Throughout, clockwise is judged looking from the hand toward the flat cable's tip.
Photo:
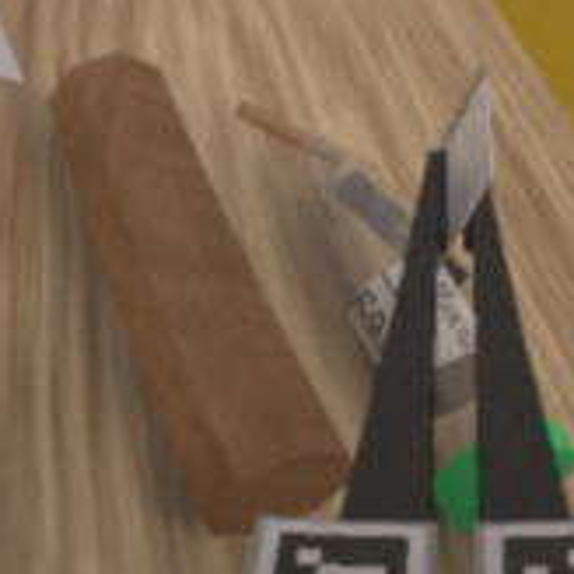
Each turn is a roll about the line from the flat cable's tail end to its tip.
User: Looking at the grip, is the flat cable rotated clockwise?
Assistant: Yes

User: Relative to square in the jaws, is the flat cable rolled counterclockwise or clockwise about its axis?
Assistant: Clockwise
